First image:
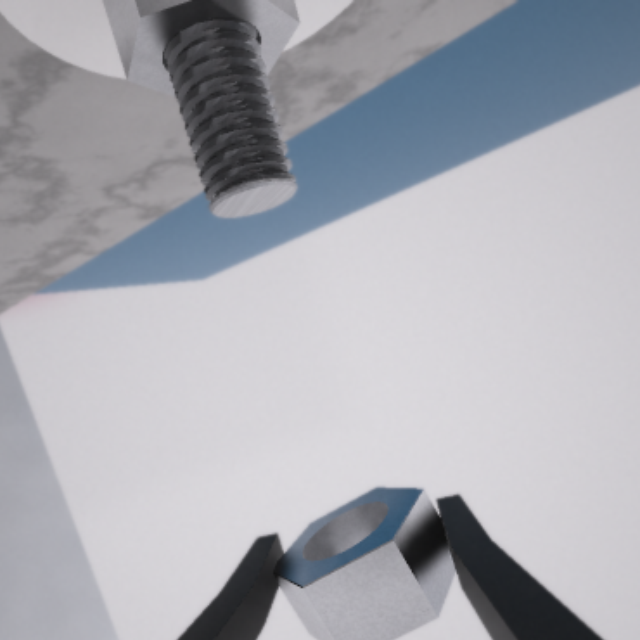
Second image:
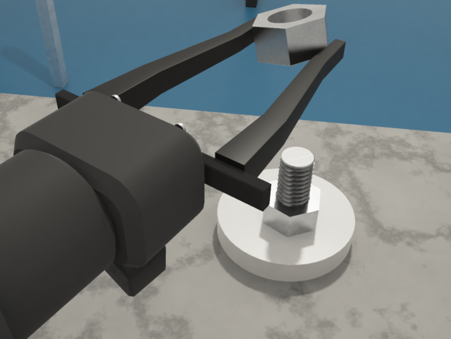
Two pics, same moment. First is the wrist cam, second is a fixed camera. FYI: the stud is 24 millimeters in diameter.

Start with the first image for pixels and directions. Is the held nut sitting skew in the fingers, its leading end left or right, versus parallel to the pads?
left
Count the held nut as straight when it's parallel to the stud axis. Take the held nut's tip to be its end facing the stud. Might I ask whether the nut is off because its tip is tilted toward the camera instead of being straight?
No
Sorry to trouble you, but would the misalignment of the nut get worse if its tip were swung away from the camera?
Yes
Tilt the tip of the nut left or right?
Right
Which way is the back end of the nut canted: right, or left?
It's canted right.
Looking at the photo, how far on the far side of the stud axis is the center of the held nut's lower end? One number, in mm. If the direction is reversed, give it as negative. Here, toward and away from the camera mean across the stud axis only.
-17
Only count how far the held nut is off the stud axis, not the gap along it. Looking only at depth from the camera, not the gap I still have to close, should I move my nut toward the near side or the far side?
Toward the far side.
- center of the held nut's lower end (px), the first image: (344, 529)
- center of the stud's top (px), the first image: (254, 202)
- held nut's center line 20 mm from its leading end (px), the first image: (383, 594)
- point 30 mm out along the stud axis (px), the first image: (287, 318)
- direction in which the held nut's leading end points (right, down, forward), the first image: [-0.50, -0.85, -0.13]
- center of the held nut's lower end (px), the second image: (294, 51)
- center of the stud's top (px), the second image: (297, 156)
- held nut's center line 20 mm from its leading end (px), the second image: (289, 16)
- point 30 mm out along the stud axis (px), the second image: (302, 119)
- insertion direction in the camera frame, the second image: [-0.02, 0.77, 0.64]
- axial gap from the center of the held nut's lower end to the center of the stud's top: 85 mm
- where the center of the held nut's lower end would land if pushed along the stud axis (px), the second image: (282, 167)
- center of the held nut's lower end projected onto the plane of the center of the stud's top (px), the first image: (246, 181)
